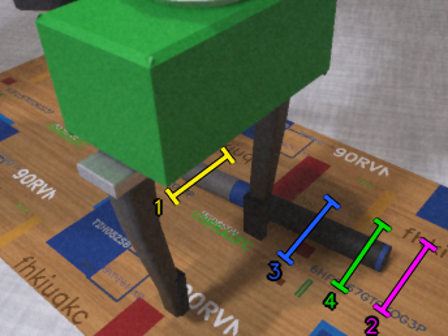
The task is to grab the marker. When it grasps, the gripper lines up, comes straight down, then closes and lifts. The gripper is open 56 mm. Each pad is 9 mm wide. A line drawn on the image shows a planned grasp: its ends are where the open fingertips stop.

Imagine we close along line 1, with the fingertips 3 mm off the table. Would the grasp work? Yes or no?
Yes
